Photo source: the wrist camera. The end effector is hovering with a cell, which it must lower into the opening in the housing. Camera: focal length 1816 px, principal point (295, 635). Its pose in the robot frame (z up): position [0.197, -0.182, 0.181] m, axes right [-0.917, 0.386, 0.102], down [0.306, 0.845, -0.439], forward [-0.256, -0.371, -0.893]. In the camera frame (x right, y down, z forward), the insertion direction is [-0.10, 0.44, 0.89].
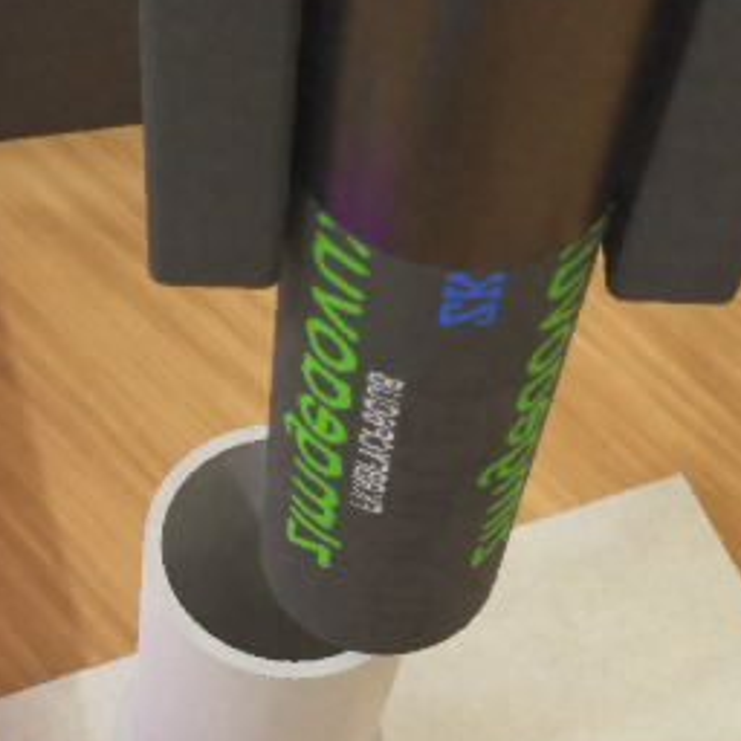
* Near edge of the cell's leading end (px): (354, 654)
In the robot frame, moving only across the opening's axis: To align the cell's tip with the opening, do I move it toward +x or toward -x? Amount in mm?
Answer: +x, 6.1 mm
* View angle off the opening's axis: 29°
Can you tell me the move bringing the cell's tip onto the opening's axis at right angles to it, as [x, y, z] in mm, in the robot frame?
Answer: [6.1, -3.1, 0.0]
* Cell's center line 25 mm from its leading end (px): (415, 357)
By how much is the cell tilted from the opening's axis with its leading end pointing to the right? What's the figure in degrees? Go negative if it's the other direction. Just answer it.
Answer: 3
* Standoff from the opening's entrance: 1.1 mm
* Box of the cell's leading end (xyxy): [259, 448, 498, 657]
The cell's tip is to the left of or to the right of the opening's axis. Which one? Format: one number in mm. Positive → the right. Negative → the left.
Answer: 6.8
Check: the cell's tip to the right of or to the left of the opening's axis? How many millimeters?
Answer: Right, 6.8 mm
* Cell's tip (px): (379, 550)
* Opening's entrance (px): (288, 546)
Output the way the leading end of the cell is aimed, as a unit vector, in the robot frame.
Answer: [-0.04, 0.03, -1.00]
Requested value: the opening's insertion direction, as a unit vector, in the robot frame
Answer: [0.00, 0.00, -1.00]
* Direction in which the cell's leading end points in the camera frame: [-0.05, 0.45, 0.89]
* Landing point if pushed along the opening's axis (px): (377, 557)
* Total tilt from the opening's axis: 3°
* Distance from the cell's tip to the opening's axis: 6.8 mm
